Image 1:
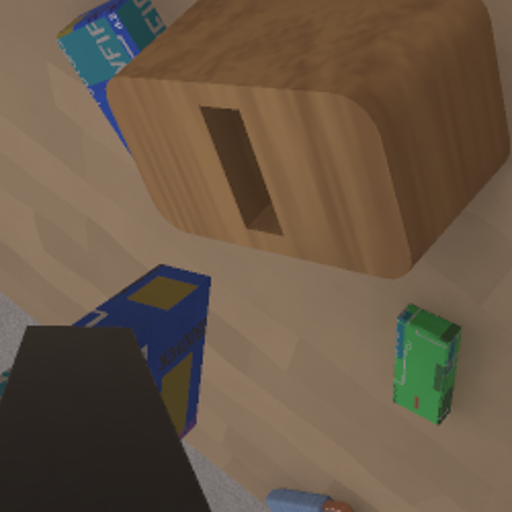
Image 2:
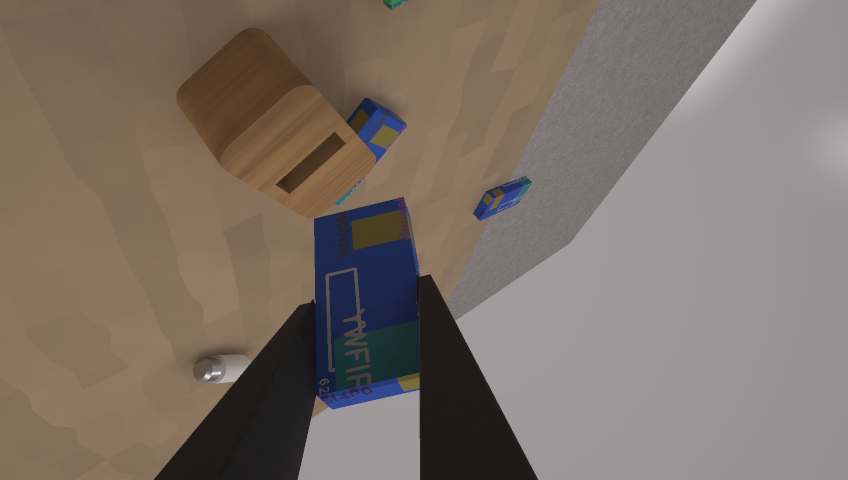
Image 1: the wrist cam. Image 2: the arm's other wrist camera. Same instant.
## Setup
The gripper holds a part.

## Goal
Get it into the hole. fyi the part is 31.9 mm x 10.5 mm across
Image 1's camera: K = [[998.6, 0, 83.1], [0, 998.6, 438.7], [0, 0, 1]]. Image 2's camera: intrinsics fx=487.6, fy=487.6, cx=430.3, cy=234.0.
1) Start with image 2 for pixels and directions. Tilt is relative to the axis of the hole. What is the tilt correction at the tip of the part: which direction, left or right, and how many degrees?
Left, 25°

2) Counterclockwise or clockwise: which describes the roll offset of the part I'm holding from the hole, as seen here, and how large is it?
Clockwise, 13°.

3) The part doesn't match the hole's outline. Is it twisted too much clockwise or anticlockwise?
clockwise

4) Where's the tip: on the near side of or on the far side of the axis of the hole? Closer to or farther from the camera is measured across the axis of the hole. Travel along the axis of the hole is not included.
near side

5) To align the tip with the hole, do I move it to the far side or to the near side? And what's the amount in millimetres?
far side, 18.9 mm

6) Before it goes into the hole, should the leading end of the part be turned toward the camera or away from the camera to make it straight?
toward
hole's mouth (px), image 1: (242, 173)
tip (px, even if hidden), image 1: (180, 345)
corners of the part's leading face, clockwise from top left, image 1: (166, 268), (208, 278), (194, 417), (156, 405)
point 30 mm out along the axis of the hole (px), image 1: (153, 261)
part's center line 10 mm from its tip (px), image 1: (157, 365)
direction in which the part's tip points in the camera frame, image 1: [0.52, -0.45, 0.73]
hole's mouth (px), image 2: (311, 163)
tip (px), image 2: (362, 215)
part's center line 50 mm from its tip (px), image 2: (375, 344)
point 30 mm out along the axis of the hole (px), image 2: (351, 212)
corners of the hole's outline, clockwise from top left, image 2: (275, 184), (334, 131), (346, 143), (289, 194)
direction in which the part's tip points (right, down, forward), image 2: [-0.16, -0.78, 0.61]
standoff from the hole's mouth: 44.1 mm
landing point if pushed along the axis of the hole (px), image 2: (298, 136)
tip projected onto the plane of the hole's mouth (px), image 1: (316, 203)

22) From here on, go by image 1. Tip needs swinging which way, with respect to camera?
Toward the camera.
